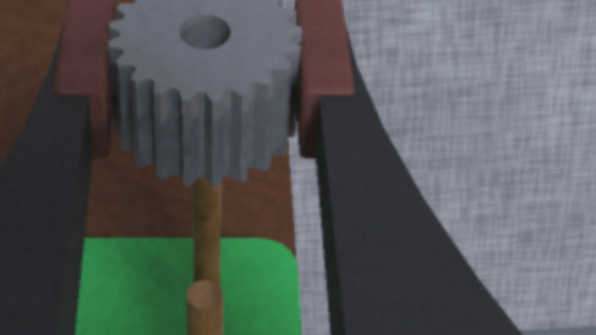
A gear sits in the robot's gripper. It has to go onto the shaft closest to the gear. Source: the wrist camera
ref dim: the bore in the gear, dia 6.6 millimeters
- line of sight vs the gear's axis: 44 degrees
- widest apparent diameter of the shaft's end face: 36 px
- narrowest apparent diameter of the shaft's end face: 28 px
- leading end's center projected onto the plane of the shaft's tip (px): [206, 295]
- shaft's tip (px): [204, 294]
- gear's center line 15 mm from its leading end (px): [205, 35]
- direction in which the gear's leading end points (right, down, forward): [0.00, 0.78, 0.63]
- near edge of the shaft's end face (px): [204, 309]
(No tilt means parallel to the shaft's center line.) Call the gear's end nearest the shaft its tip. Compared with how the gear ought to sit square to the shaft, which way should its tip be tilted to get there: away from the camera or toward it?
Toward it
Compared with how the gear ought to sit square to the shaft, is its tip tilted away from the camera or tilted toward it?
Away from the camera
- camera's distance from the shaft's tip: 20.8 cm
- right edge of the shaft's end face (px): [223, 294]
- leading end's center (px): [205, 116]
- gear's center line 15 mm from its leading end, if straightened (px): [205, 30]
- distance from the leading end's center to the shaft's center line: 0.3 mm
